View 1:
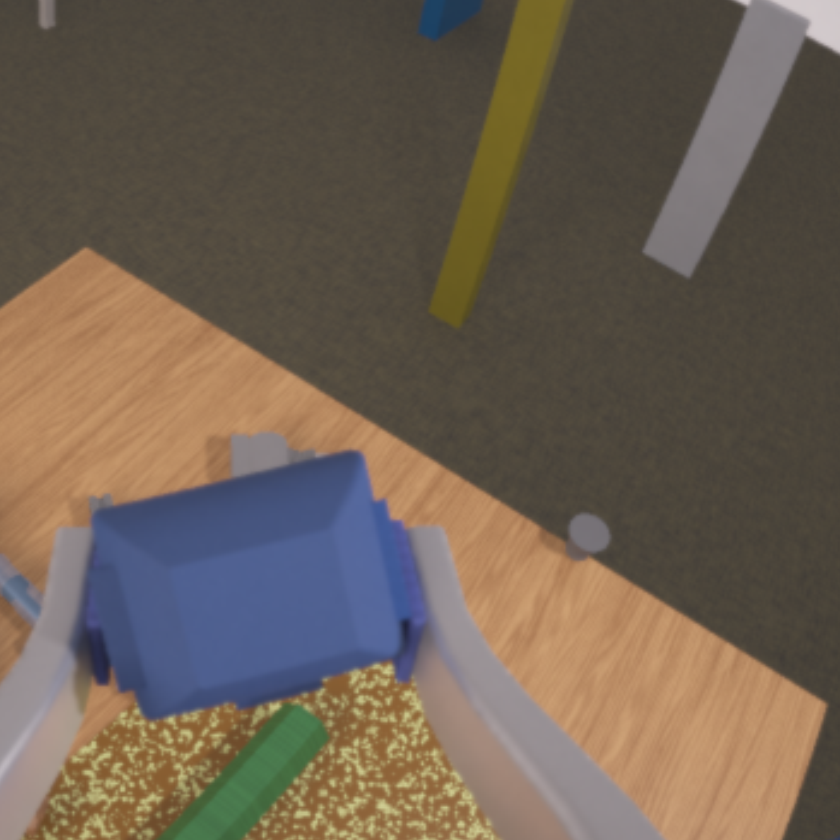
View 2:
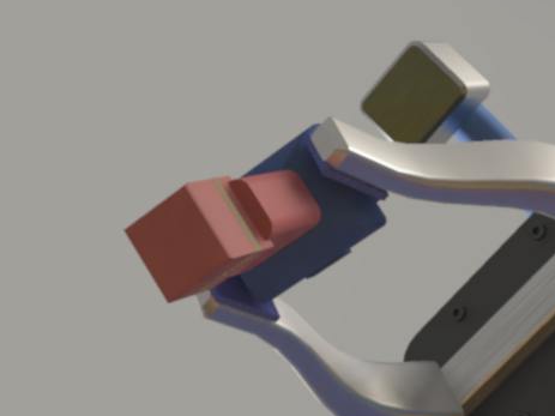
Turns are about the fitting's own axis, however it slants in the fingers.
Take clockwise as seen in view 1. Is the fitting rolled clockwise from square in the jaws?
no
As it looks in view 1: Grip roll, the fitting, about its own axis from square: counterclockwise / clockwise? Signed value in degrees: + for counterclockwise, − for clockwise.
13
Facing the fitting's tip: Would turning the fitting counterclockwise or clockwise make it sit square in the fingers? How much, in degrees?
counterclockwise, 13 deg
